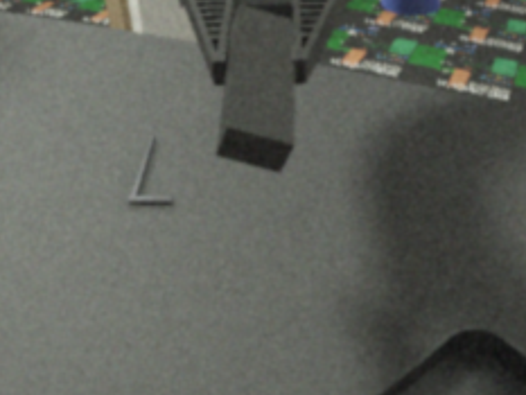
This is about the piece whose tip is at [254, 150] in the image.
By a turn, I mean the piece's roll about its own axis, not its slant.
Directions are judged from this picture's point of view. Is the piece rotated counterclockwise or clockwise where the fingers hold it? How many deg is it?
clockwise, 21 degrees
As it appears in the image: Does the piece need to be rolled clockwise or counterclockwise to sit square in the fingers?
counterclockwise
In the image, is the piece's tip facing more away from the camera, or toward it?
toward
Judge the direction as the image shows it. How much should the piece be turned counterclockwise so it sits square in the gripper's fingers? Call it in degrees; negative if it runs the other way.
21
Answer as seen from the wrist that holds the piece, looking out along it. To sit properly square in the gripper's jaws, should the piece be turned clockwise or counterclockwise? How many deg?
clockwise, 21 degrees
